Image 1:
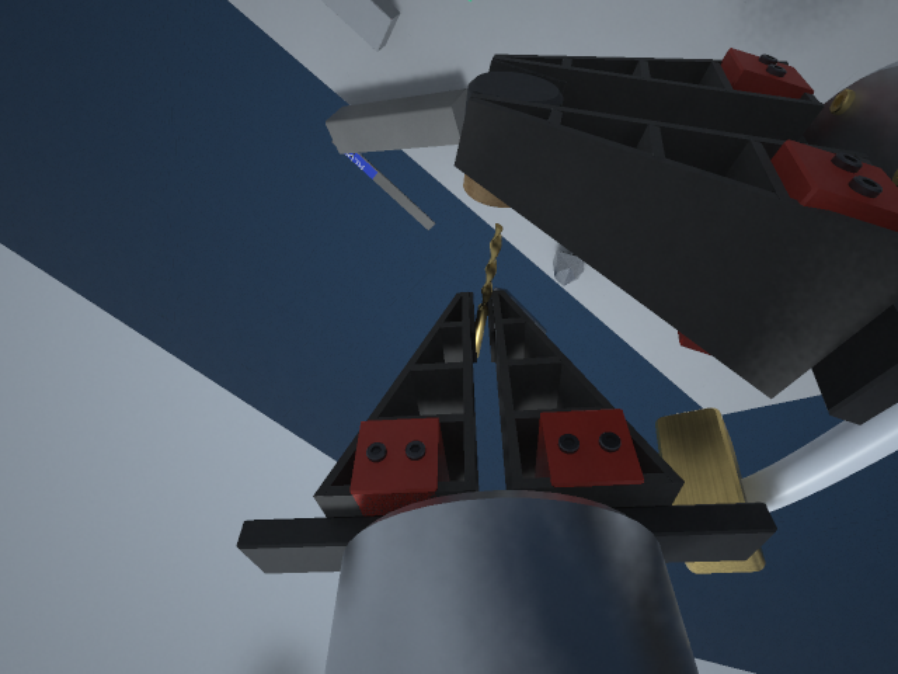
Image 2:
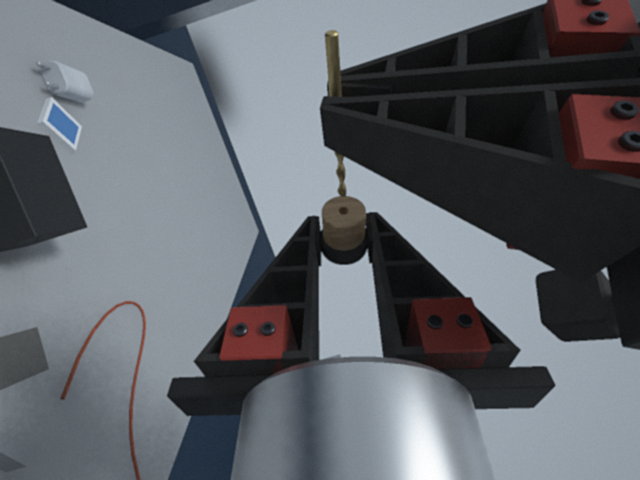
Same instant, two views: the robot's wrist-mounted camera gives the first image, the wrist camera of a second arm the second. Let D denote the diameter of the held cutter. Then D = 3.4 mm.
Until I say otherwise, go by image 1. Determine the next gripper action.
Tilt the held cutter's rear end 2° toward the camera, pivoting on its leading end. Shift the held cutter 1.9 mm left. Then guide it straight in.
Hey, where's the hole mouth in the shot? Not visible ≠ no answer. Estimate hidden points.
[498, 190]
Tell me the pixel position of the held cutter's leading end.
[499, 226]
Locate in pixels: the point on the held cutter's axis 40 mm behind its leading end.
[479, 329]
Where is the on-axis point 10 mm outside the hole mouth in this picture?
[491, 225]
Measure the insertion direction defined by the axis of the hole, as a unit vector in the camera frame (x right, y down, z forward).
[0.09, -0.69, -0.72]
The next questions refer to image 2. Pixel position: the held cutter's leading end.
[342, 194]
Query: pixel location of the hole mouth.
[343, 210]
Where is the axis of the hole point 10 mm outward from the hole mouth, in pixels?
[343, 191]
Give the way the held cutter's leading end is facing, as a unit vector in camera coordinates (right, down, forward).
[0.10, 0.62, 0.78]
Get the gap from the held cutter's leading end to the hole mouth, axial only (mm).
10.2 mm
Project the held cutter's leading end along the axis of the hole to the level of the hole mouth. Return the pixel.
[342, 214]
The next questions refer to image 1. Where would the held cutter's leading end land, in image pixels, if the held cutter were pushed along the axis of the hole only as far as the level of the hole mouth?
[505, 190]
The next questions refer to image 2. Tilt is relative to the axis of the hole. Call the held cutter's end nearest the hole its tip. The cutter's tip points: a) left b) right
b
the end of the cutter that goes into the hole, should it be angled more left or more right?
left
